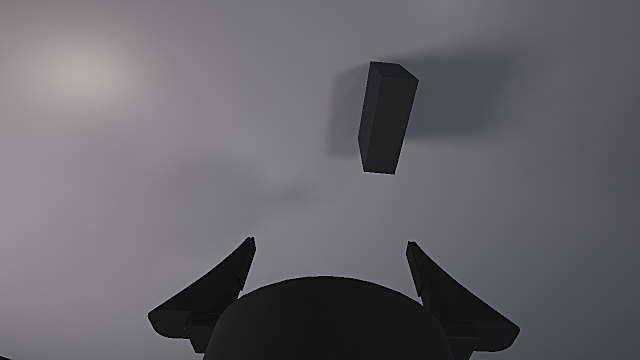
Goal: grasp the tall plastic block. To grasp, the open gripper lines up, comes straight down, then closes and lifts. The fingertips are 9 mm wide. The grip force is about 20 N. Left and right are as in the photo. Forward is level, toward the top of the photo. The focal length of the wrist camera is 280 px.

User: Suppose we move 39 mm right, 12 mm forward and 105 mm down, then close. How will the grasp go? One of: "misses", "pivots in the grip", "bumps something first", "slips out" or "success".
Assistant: success

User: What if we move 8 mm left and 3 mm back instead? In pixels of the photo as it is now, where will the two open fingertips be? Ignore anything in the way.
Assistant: [242, 246] and [391, 251]

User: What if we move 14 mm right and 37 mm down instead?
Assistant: [290, 203] and [416, 206]

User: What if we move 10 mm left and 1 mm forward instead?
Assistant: [236, 241] and [387, 245]

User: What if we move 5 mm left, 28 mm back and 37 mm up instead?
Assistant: [234, 338] and [403, 345]

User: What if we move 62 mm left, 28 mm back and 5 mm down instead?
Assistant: [164, 267] and [295, 271]

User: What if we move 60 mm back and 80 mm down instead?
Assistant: [284, 229] and [376, 231]

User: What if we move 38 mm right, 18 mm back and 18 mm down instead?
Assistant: [325, 245] and [458, 249]

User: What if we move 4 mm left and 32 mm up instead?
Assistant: [229, 294] and [414, 300]
